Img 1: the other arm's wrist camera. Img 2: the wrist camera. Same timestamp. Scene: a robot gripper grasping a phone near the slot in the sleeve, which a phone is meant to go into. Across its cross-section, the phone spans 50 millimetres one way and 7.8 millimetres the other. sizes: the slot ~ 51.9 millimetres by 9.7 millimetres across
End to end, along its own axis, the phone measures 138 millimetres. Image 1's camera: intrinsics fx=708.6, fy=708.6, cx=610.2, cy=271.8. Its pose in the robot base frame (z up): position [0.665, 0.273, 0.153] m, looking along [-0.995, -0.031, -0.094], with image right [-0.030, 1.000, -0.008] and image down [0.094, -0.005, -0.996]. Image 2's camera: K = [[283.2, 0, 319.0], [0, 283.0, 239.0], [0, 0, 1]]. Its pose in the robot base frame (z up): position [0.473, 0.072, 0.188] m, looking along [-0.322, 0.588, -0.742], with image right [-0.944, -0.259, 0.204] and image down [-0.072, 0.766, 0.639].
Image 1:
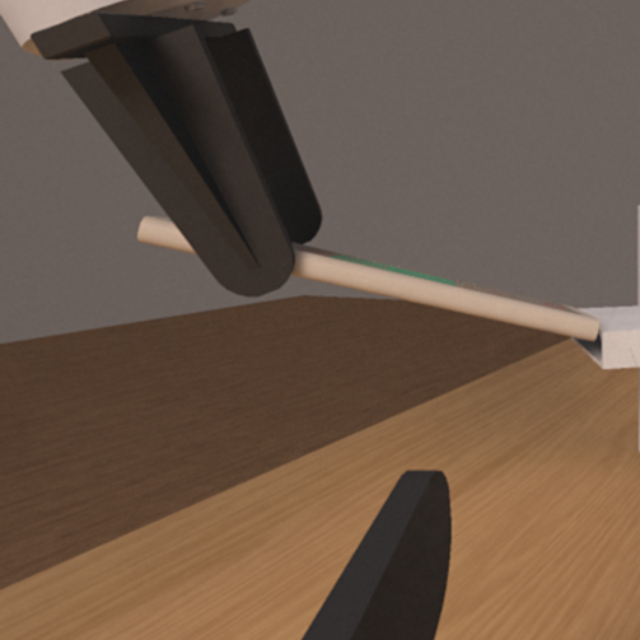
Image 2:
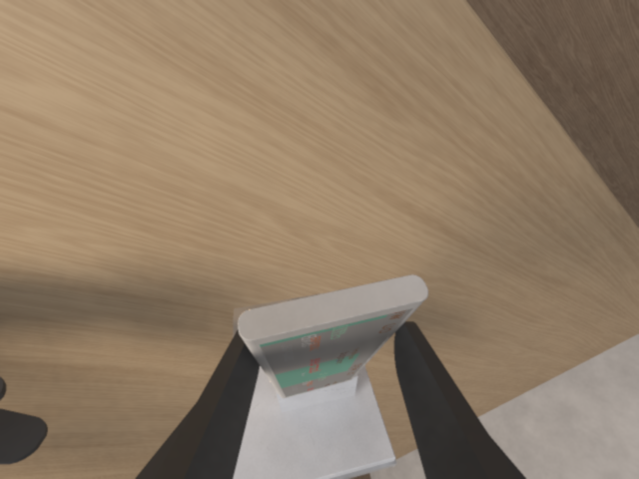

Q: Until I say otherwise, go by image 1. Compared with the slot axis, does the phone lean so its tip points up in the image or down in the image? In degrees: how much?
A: down, 15°
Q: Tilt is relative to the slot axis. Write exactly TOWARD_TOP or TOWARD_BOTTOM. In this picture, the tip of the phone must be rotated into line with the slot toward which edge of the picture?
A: TOWARD_TOP
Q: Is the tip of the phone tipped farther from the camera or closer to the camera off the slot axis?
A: farther
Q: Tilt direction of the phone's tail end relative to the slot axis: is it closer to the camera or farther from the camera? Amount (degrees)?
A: closer, 2°
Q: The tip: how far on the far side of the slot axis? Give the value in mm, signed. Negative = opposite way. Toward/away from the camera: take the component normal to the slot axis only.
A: -1.5
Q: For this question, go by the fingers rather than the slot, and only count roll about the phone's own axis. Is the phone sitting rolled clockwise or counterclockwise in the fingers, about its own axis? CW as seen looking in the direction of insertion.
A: counterclockwise
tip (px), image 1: (582, 322)
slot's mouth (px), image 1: (585, 336)
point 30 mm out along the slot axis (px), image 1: (503, 340)
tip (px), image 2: (316, 382)
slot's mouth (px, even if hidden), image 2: (316, 375)
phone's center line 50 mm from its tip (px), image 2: (320, 368)
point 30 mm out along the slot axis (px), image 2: (315, 353)
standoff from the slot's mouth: 1.2 mm
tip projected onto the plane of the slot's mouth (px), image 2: (316, 383)
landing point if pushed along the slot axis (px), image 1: (585, 322)
